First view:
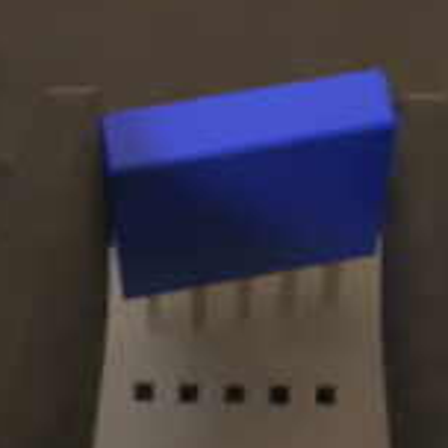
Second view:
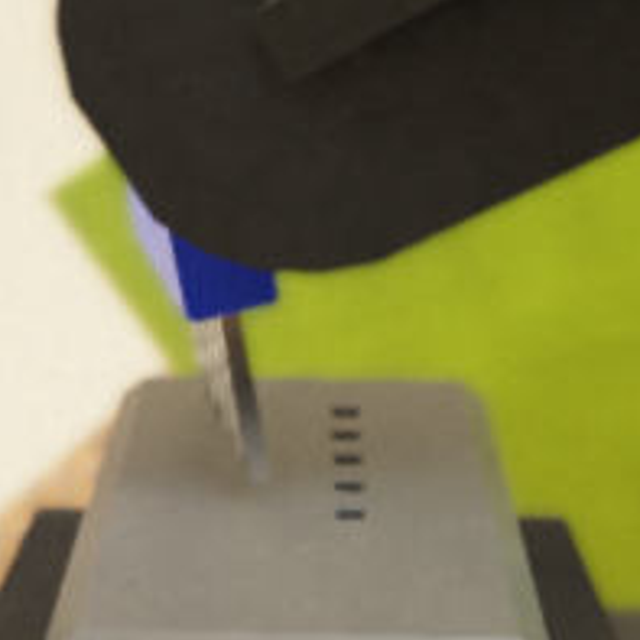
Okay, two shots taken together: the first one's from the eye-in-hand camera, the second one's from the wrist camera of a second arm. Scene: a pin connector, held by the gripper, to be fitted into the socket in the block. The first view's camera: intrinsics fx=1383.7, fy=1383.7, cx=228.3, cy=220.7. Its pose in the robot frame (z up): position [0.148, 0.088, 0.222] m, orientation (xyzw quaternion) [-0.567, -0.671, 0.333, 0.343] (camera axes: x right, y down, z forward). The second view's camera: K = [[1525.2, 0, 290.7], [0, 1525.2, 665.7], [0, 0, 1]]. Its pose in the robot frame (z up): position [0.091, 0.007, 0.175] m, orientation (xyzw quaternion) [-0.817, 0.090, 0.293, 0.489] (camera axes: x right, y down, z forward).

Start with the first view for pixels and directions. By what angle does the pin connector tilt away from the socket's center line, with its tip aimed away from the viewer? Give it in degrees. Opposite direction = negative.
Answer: -10

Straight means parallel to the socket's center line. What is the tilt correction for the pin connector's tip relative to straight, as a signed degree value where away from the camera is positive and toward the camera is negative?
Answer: +10°

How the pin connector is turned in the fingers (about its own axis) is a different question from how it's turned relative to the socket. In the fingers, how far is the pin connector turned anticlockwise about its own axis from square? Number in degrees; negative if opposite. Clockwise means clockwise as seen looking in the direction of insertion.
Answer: +13

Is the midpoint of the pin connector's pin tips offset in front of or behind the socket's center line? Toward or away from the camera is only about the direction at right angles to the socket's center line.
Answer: behind

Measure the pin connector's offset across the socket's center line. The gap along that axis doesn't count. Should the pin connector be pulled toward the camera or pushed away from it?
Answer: pulled

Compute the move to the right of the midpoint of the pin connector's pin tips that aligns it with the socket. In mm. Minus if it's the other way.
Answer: -0.6

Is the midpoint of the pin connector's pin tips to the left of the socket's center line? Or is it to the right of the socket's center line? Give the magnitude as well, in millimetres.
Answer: 0.6 mm right

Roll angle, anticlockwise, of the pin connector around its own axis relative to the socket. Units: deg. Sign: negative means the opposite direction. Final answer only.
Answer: +13
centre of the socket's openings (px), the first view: (234, 393)
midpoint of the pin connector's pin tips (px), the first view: (242, 313)
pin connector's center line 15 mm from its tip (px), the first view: (245, 211)
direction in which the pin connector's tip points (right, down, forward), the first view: [-0.01, 0.53, 0.85]
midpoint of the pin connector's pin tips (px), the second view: (235, 433)
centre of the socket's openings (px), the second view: (347, 458)
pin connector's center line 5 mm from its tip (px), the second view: (218, 346)
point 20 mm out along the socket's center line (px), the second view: (360, 72)
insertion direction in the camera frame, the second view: [-0.01, 0.86, 0.51]
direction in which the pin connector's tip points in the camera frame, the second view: [0.17, 0.85, 0.50]
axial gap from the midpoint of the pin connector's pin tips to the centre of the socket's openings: 1.1 mm
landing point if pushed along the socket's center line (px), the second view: (235, 452)
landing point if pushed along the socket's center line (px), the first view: (242, 317)
